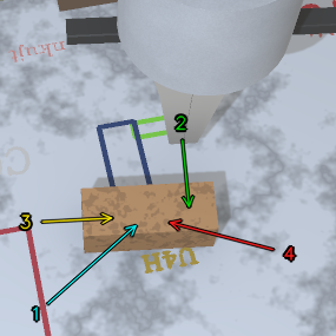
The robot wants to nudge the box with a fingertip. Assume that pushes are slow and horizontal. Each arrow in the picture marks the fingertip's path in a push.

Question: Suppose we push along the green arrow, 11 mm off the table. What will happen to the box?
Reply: It slides, and turns clockwise by about 15° (seen from above).
